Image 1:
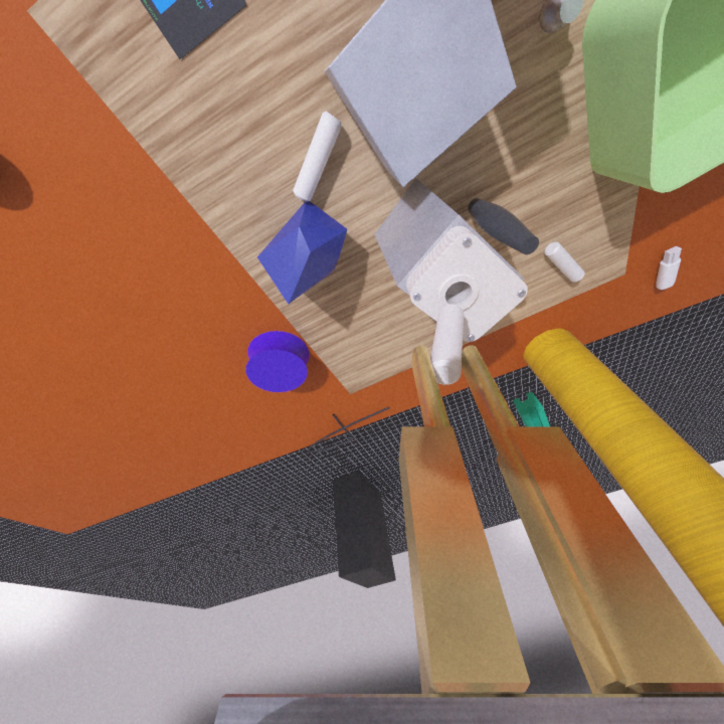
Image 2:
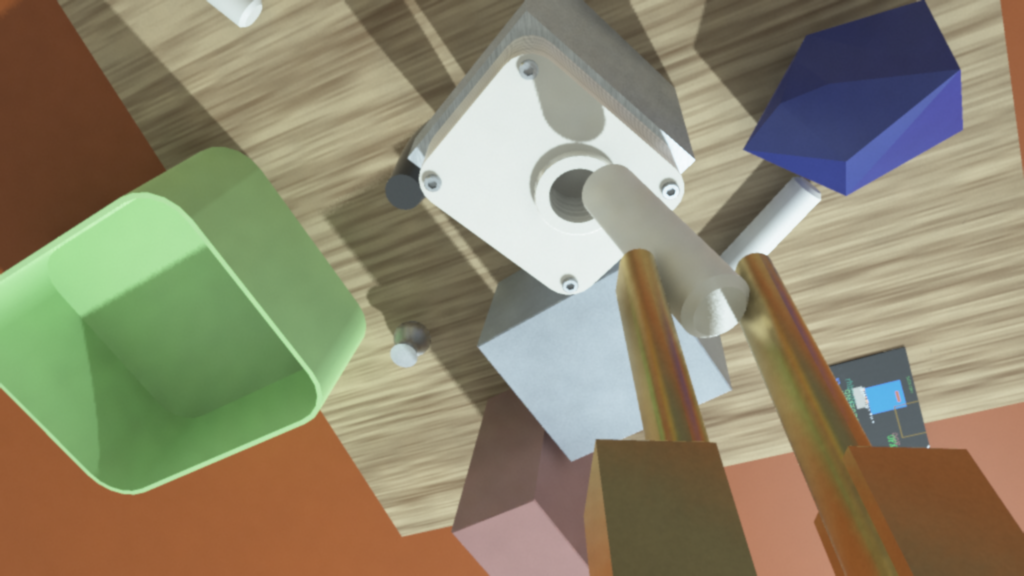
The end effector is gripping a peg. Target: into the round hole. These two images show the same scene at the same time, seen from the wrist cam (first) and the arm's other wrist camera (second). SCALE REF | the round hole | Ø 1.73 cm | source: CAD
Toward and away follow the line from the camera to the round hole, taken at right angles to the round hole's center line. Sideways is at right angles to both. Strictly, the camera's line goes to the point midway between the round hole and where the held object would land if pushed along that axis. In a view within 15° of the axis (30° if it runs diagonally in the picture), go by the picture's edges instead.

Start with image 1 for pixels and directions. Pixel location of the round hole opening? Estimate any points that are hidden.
(458, 294)

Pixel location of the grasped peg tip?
(451, 313)

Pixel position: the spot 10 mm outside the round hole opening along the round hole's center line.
(463, 301)

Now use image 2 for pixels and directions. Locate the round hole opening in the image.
(578, 196)

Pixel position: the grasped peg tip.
(606, 188)

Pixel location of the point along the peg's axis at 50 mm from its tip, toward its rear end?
(695, 284)

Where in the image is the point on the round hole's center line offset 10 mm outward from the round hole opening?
(580, 212)

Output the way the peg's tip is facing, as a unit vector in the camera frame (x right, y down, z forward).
[-0.27, -0.52, 0.81]

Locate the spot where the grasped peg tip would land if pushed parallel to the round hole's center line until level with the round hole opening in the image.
(603, 171)

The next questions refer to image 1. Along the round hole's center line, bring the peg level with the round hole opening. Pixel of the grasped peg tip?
(447, 305)

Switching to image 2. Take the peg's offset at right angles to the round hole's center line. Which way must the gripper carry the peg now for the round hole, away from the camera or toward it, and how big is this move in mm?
Away from the camera, 6.5 mm.

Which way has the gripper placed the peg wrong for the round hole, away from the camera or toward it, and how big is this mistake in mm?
Toward the camera, 6.5 mm.

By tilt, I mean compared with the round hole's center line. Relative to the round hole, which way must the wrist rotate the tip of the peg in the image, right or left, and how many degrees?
Right, 17 degrees
